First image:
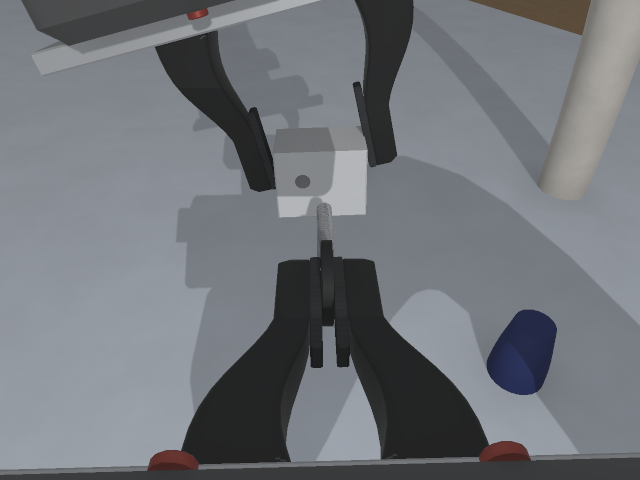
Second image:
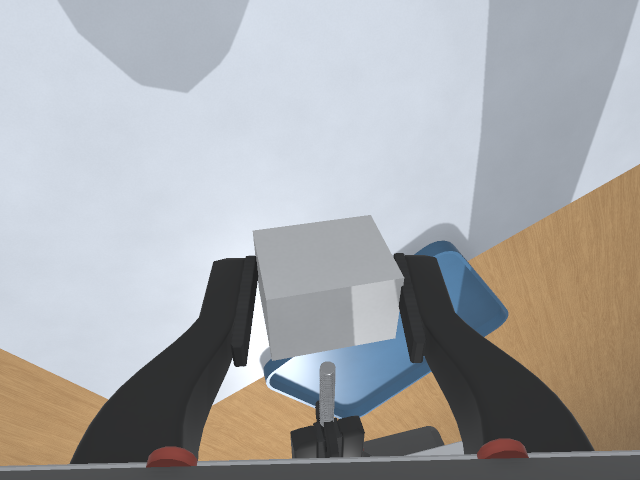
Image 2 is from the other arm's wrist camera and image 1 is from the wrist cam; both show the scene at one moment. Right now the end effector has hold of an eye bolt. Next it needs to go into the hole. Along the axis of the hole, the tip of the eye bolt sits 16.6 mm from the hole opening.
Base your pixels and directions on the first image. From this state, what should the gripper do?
Shift the eye bolt 6 mm left and 1 mm away from the camera. Then slide it straight in.
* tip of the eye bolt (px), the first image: (324, 208)
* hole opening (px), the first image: (302, 181)
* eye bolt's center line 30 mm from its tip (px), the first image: (326, 283)
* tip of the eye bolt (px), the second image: (327, 367)
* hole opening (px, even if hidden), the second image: (301, 323)
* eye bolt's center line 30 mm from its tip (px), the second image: (326, 432)
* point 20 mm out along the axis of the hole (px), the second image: (303, 377)
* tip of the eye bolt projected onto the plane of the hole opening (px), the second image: (328, 321)
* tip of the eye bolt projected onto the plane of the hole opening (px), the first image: (323, 178)

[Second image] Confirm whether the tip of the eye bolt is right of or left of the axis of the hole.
right

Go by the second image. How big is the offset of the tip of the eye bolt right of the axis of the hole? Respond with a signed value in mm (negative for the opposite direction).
6
